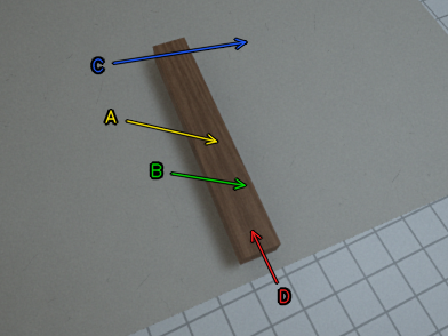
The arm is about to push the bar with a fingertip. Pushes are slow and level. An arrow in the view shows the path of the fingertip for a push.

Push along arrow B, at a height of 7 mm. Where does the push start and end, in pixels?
From (171, 173) to (244, 185)

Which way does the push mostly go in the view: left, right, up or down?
right

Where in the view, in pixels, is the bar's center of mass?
(209, 140)

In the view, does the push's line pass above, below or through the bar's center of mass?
Below it

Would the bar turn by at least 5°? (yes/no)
yes
